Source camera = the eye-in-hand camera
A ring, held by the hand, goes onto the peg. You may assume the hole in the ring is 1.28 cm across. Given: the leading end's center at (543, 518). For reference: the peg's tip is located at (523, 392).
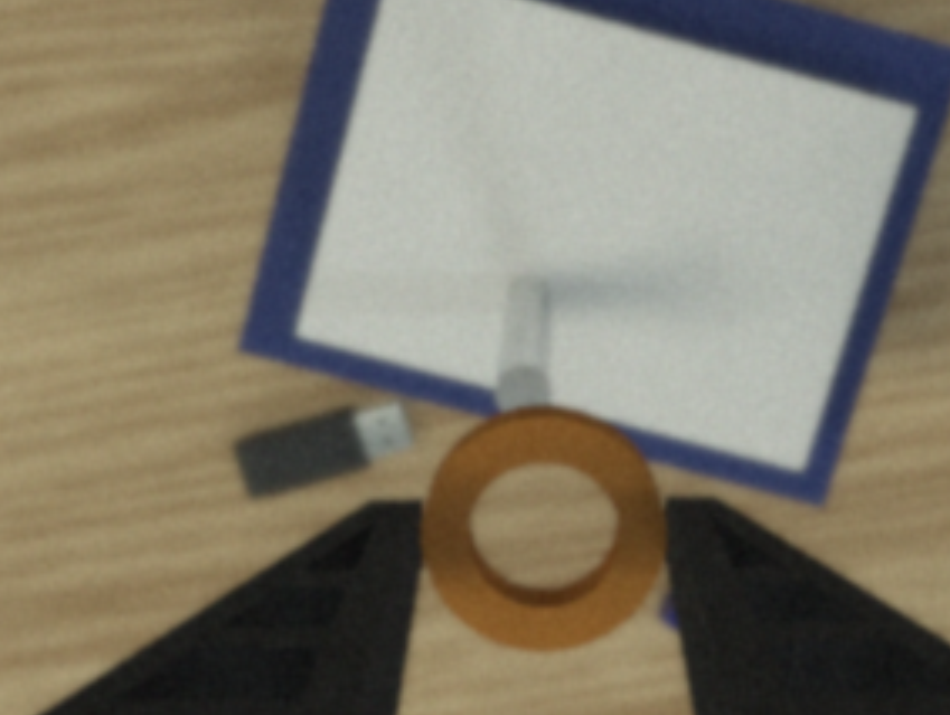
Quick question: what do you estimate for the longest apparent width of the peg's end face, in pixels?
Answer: 56
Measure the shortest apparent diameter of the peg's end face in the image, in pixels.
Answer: 54
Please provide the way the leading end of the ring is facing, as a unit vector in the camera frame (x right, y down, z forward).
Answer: [-0.01, -0.16, 0.99]
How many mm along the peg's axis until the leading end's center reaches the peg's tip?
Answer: Can't tell exactly when looking along the axis: roughly 38 to 57 mm. A side view would help.
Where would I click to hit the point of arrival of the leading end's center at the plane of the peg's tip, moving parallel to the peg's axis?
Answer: (544, 378)
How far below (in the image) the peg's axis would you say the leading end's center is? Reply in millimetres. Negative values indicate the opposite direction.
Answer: -1.7
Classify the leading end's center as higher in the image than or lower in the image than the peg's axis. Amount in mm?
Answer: 1.7 mm higher
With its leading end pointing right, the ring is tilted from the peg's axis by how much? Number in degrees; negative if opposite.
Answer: 0
